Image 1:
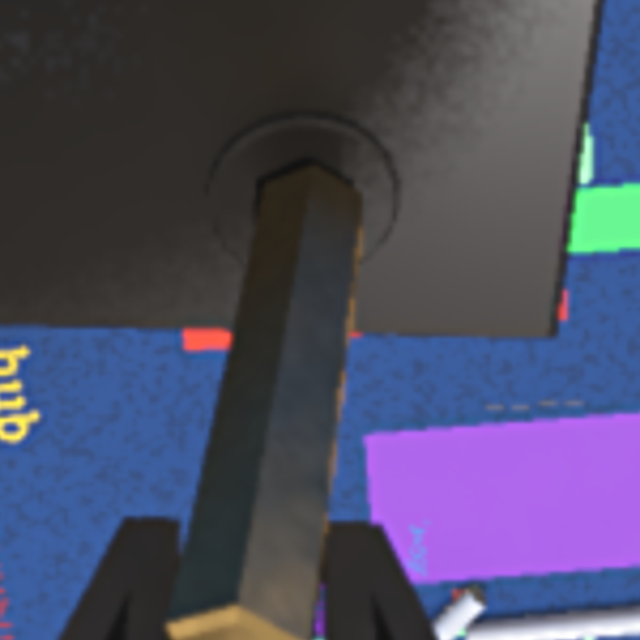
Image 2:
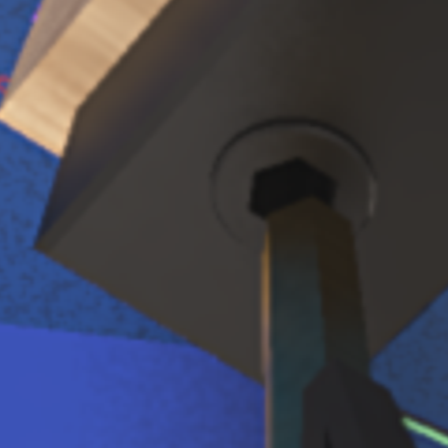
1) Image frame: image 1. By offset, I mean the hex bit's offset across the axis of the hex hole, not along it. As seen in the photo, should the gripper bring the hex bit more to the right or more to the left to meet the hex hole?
It should bring it more to the left.
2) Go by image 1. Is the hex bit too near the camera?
Yes
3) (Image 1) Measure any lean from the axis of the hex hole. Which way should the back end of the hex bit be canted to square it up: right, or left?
It should be canted right.
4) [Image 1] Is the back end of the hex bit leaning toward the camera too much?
No
